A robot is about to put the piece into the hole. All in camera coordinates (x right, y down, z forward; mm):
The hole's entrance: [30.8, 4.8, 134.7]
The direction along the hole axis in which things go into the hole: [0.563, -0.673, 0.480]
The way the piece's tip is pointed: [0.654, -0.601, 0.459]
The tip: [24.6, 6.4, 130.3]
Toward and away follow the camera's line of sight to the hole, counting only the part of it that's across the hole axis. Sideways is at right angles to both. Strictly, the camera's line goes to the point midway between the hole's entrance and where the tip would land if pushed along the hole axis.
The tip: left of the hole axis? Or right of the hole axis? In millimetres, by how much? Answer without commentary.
left, 3.4 mm
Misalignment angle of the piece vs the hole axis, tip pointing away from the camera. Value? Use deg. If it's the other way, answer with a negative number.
0
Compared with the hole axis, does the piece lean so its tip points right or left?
right
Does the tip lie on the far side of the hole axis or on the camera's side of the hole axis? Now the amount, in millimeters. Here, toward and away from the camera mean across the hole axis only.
camera's side, 2.2 mm
